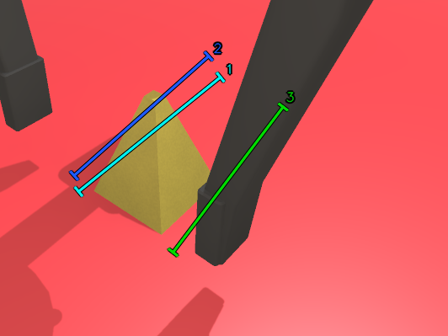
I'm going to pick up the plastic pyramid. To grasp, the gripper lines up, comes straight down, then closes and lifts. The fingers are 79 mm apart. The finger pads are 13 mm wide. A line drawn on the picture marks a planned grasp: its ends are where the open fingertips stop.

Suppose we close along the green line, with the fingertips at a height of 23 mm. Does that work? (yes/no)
no
